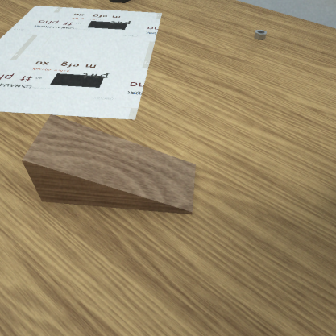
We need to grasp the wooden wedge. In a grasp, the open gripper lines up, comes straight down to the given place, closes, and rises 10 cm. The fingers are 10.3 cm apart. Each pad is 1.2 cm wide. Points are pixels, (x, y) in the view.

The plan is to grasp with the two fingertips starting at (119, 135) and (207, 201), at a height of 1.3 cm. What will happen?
It slips out of the fingers as they lift.
